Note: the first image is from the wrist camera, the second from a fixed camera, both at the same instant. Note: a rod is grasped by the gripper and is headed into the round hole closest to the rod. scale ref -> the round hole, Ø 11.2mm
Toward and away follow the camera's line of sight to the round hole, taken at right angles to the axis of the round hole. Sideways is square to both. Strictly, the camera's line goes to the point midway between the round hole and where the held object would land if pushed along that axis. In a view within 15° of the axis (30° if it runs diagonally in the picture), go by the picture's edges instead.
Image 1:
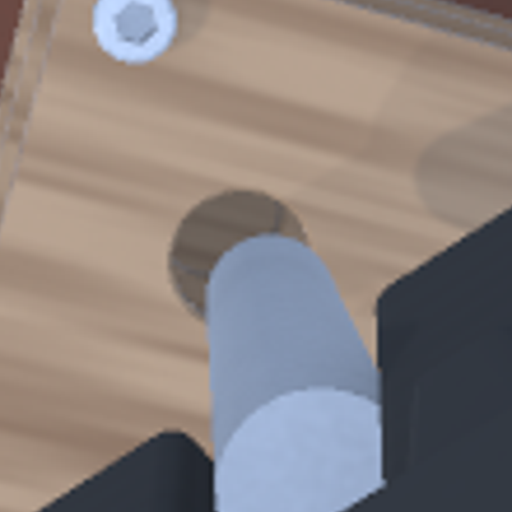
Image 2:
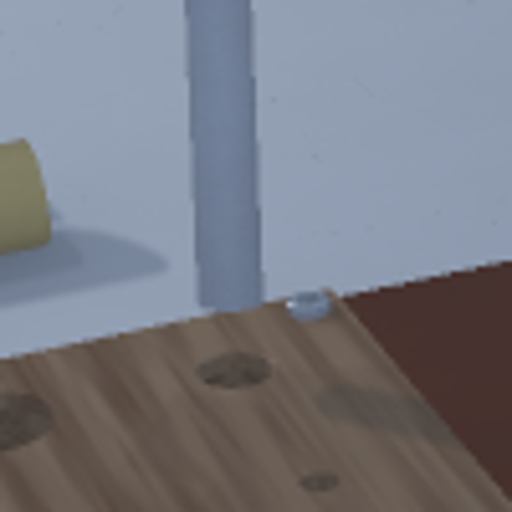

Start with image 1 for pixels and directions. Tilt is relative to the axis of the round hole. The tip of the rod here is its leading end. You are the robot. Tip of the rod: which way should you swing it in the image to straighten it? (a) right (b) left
b
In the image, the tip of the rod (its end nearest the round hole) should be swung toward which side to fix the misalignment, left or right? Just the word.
left
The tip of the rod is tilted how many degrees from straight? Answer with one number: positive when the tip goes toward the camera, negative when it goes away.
-10.6°
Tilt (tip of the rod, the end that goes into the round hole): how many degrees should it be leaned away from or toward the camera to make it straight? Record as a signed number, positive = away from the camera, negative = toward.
-10.6°
